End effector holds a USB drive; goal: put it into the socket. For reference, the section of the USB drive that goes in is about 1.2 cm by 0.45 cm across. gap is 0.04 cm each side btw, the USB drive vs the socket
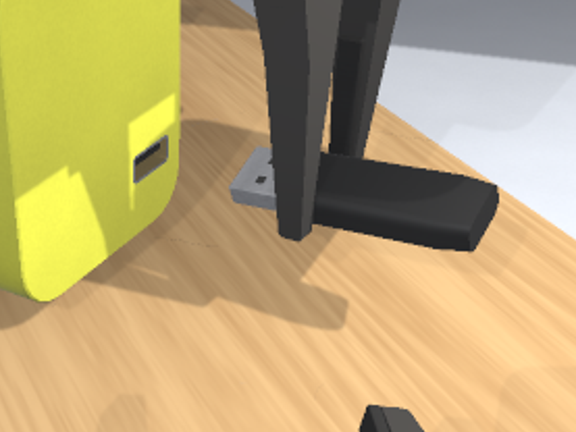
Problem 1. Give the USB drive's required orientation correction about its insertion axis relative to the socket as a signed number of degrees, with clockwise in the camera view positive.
21°
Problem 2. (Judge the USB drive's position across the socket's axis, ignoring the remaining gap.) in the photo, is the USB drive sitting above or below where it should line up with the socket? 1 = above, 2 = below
1
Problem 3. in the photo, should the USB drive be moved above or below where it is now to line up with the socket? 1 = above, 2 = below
2
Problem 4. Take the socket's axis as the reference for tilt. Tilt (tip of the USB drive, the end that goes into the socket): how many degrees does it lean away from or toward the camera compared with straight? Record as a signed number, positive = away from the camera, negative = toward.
4°
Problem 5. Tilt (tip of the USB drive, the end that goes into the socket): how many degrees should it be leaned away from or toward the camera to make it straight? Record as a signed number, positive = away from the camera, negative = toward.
-4°
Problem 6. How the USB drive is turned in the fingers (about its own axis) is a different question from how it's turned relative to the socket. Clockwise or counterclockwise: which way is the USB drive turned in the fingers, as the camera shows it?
counterclockwise
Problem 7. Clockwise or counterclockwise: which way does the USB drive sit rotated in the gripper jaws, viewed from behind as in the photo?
Counterclockwise
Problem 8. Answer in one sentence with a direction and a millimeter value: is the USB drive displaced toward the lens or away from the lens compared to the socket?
It is displaced 2 mm toward the lens.
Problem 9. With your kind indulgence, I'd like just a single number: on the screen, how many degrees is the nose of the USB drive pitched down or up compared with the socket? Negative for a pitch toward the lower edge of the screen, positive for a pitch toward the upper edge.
-3°
